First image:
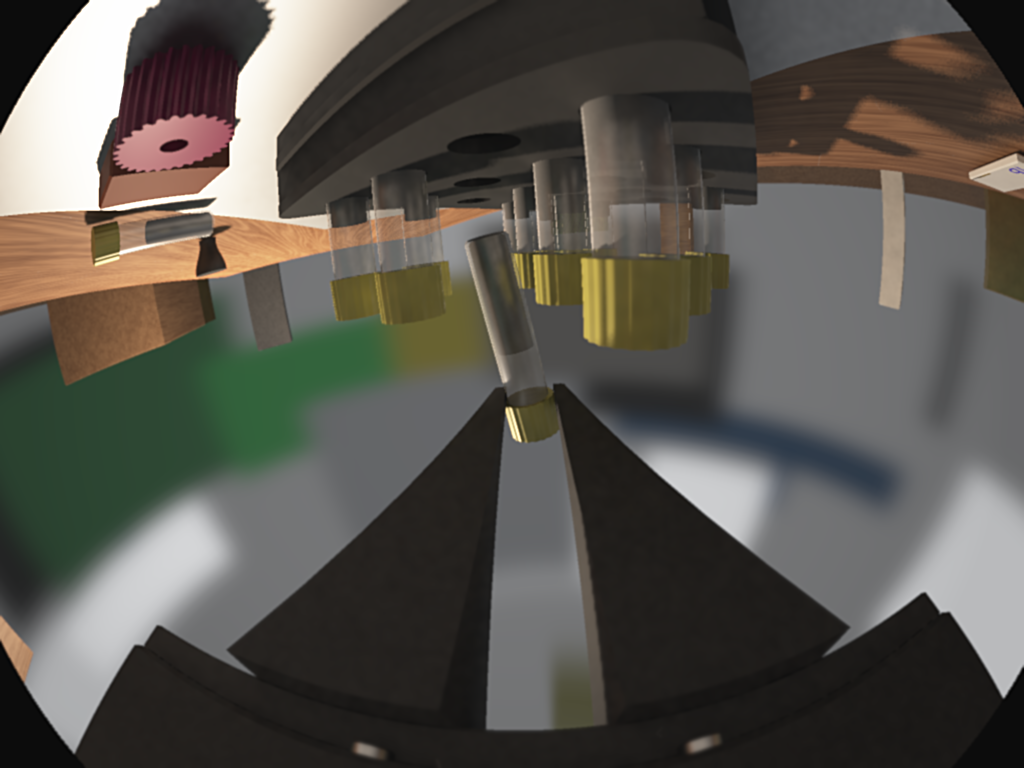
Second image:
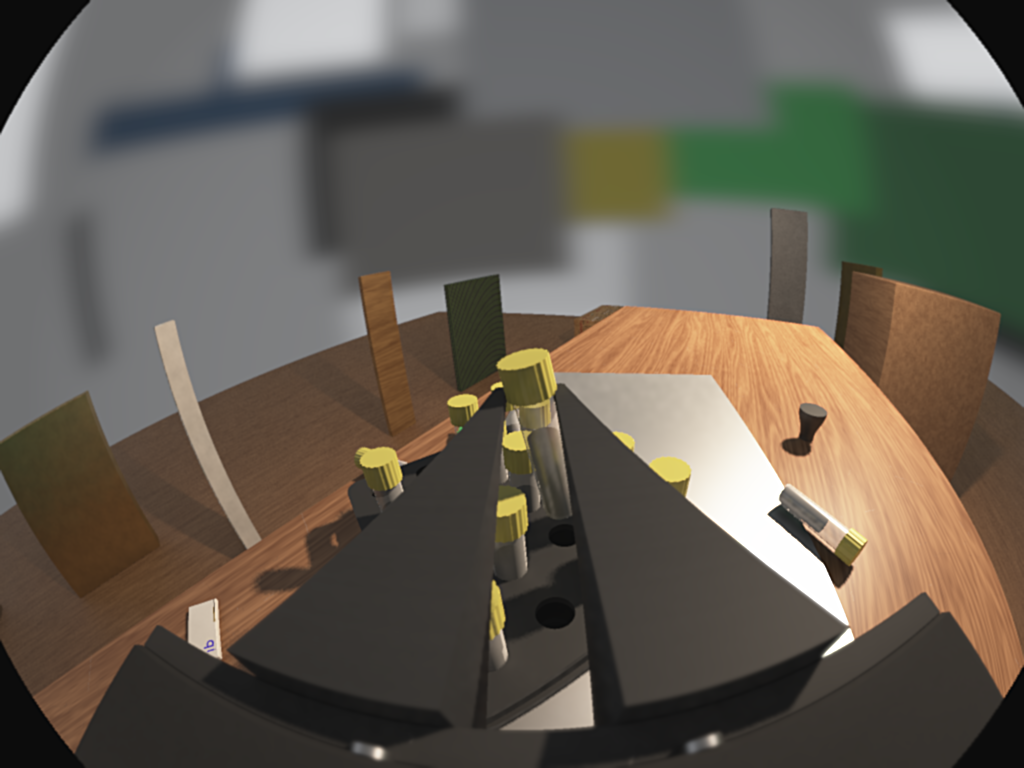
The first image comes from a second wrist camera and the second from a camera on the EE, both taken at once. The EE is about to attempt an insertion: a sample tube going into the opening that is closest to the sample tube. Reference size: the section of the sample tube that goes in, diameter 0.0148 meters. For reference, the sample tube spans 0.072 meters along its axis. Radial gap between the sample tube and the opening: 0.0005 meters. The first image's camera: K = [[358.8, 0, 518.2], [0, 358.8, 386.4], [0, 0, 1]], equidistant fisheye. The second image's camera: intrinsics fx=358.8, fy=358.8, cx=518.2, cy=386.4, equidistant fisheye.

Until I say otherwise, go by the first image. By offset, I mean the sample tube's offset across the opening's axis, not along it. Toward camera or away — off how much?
2 mm toward the camera.
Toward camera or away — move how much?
2 mm away from the camera.
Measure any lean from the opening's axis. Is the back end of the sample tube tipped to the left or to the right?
right
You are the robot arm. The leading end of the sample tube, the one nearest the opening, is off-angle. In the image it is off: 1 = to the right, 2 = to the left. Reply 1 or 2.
2
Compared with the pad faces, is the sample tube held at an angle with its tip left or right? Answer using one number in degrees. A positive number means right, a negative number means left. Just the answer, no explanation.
-10
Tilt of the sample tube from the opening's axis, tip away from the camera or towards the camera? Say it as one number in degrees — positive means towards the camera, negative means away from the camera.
-3
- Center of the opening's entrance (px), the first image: [477, 182]
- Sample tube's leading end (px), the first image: [485, 236]
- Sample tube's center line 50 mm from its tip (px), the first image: [523, 376]
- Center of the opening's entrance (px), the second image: [564, 535]
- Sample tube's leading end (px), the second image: [561, 508]
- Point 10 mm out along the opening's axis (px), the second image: [564, 520]
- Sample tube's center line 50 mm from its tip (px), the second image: [536, 412]
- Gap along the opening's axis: 19 mm
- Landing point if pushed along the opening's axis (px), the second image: [561, 538]
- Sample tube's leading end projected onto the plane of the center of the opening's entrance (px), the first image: [481, 180]
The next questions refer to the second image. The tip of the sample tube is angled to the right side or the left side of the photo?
It is angled to the right side.
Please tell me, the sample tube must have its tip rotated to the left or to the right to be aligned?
To the left.
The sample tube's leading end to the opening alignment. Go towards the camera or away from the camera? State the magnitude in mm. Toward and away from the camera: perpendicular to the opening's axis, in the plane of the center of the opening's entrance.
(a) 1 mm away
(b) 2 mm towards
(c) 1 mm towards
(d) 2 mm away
d
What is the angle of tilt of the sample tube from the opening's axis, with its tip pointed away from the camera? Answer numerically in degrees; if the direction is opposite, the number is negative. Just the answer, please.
3
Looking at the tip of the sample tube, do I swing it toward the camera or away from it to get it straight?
Toward
